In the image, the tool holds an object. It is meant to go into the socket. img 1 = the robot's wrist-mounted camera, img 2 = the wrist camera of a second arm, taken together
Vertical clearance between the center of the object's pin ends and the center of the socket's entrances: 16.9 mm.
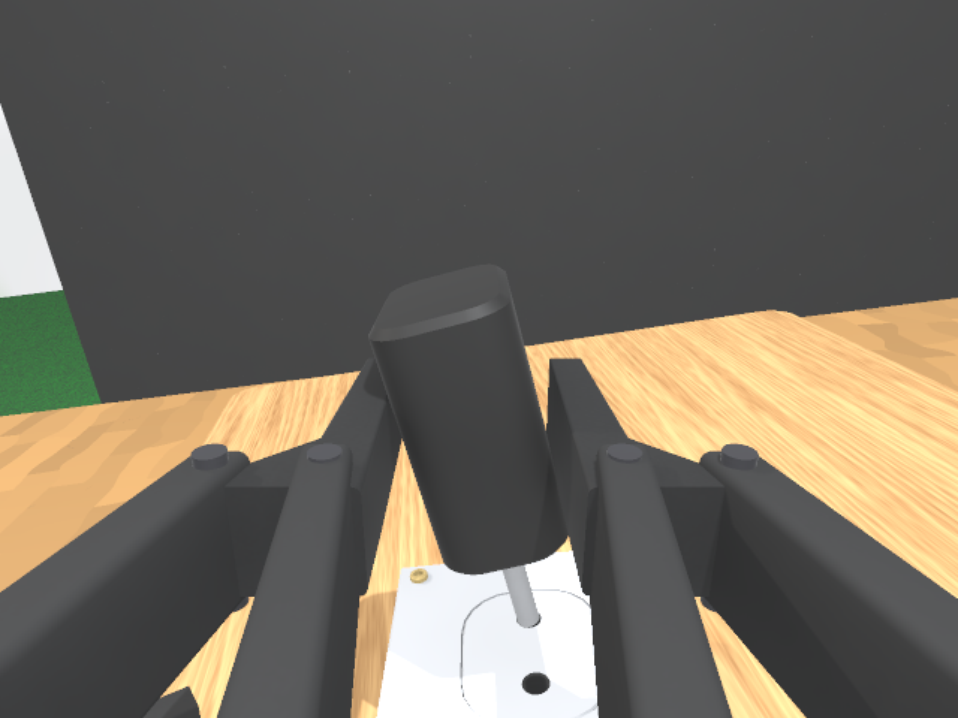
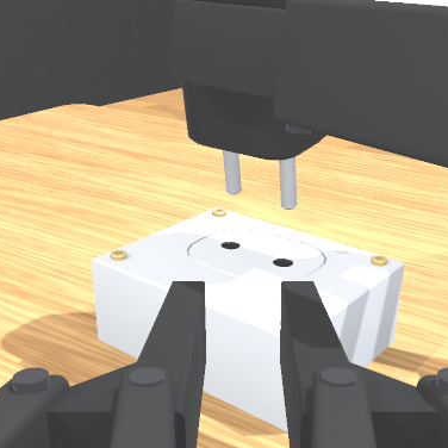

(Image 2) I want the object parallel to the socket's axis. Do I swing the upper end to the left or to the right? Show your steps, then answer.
Tip at (260, 199)
50 mm back along its center line: (248, 10)
If it were straight, that would be at (267, 6)
The difference has a component of 18.4 px to the left
At about 4.12 px/mm, that's 18.4 / 4.12 = 4.5 mm
Its upper end leans asin(4.5 / 50) = 5° that way, so its tip points to the right
So: Right
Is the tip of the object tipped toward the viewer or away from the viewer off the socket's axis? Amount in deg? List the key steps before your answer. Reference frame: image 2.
If it were straight, the object would be seen about 70° from end-on
It's seen about 64° from end-on
Its upper end leans 70 - 64 = 6° toward the viewer, so its tip points away from the viewer
So: 6 degrees away
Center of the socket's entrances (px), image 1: (532, 649)
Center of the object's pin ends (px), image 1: (525, 589)
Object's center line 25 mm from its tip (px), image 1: (496, 488)
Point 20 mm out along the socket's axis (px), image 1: (523, 574)
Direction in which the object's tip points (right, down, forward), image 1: [0.26, 0.91, 0.33]
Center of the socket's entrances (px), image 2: (256, 253)
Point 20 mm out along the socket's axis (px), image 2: (258, 188)
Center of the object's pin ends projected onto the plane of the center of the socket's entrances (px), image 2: (259, 254)
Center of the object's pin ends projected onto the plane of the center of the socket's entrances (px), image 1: (532, 652)
